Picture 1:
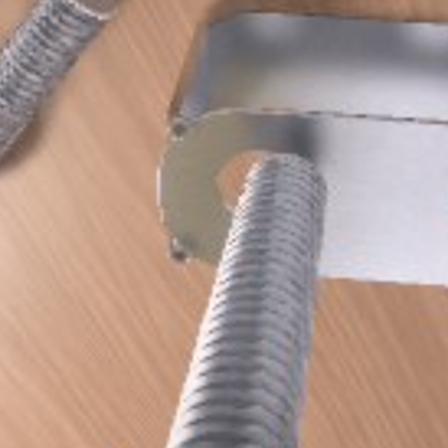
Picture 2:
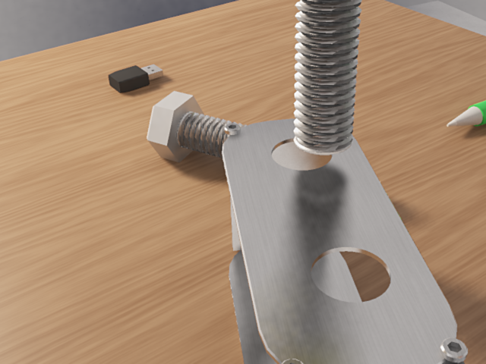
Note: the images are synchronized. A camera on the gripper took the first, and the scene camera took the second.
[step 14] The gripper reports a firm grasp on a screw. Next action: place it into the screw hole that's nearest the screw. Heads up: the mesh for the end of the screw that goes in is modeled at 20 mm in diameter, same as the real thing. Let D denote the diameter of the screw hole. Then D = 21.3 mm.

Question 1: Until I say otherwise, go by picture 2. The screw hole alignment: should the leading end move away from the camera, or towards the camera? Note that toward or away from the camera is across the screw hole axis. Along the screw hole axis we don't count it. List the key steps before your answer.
Picture 2: leading end at (322, 142), screw hole at (301, 153)
Picture 1: leading end at (286, 187), screw hole at (260, 186)
Let g be the gap along the axis, d the offset away from picture 2's camera, and s the offset to the right in picture 2
s ≈ 7.0 mm
In picture 2 it looks 3.8 mm out along the axis: 0.84 g + 0.54 d - 0.01 s = 3.8
In picture 1 it looks 6.1 mm across the axis (right is positive): -0.98 d + 0.21 s = 6.1
Solving: g = 7.6 mm, d = -4.7 mm
So: away
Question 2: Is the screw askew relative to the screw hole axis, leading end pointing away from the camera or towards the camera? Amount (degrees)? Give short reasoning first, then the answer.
If it were straight, the screw would be seen about 59° from end-on
It's seen about 64° from end-on
Its tail end leans 64 - 59 = 5° away from the camera, so its leading end points towards the camera
So: towards, 5°
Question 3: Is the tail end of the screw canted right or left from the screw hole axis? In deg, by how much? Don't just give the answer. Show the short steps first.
Leading end at (322, 142)
30 mm back along its center line: (326, 55)
If it were straight, that would be at (327, 59)
The difference has a component of 1.0 px left
At about 3.27 px/mm, that's 1.0 / 3.27 = 0.3 mm
Its tail end leans asin(0.3 / 30) = 1° that way, so its leading end points right
So: left, 1°
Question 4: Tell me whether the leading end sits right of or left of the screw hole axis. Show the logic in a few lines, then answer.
Leading end at (322, 142), screw hole at (301, 153)
Gap along the axis ≈ 7.6 mm
Pushed straight in, it lands at (321, 161)
Its miss has a component of 20.5 px right
Scale that way ≈ 2.91 px/mm
Offset = 20.5 / 2.91 = 7.0 mm
So: right
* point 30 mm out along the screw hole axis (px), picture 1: (251, 269)
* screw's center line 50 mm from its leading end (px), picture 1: (253, 348)
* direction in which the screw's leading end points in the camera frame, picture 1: [0.14, -0.43, 0.89]
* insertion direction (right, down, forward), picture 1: [0.05, -0.45, 0.89]
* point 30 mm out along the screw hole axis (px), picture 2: (304, 74)
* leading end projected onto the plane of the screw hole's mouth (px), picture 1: (287, 169)
